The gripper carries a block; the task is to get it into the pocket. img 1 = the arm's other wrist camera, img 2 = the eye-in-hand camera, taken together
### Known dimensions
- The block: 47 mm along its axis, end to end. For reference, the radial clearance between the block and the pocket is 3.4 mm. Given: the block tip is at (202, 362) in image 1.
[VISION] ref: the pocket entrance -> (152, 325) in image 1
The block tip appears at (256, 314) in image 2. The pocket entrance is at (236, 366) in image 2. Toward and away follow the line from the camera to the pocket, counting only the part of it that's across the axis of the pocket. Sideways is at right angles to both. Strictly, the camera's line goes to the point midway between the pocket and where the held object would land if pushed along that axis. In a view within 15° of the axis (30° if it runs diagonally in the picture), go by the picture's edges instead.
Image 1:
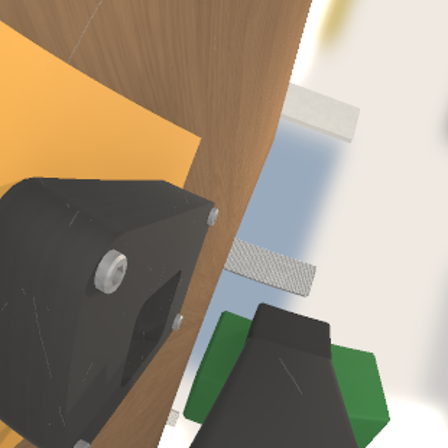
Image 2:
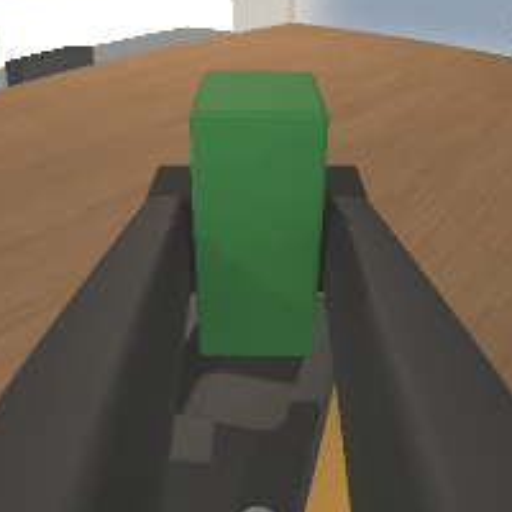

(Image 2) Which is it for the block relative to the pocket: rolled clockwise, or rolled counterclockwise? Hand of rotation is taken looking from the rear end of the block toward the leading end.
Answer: Counterclockwise
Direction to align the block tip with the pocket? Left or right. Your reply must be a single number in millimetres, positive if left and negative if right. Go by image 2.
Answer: 4.4
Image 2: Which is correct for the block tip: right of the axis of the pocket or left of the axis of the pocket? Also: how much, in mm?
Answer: Right, 4.4 mm
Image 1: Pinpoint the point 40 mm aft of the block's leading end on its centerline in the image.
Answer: (342, 401)
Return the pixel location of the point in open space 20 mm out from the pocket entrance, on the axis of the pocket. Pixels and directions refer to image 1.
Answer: (223, 354)
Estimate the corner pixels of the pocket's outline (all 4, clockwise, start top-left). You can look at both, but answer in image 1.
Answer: (140, 305), (183, 266), (161, 338), (118, 394)
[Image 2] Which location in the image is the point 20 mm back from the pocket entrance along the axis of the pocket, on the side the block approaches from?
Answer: (234, 292)
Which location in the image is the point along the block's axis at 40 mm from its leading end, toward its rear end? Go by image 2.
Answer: (258, 128)
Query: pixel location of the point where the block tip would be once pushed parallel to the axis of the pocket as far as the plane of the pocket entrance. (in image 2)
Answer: (256, 371)
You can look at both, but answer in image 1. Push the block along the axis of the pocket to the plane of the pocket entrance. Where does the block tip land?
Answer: (148, 339)
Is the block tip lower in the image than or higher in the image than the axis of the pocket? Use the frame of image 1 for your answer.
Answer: Lower
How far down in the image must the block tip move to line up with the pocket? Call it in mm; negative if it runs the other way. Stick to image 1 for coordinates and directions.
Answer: -4.1
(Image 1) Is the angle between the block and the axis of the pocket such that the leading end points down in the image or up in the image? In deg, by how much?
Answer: Up, 1°
